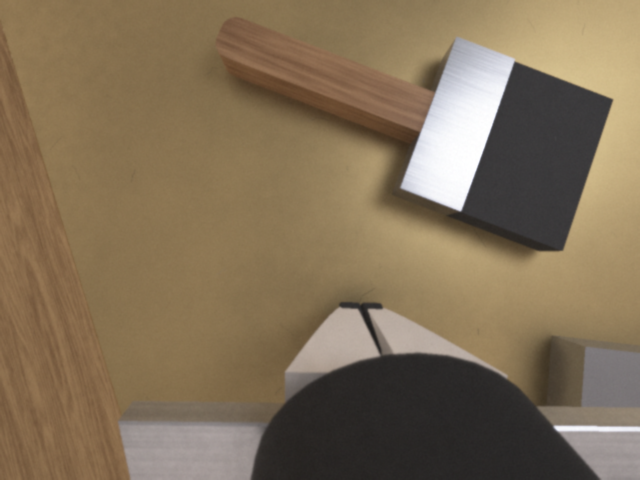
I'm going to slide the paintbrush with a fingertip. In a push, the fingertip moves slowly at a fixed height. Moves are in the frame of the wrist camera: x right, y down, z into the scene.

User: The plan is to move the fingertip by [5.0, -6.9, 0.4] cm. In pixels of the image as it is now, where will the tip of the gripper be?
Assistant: [475, 154]

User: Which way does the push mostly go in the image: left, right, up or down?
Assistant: up

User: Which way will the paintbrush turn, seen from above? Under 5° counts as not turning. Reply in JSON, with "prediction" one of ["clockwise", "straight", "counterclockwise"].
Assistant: {"prediction": "counterclockwise"}
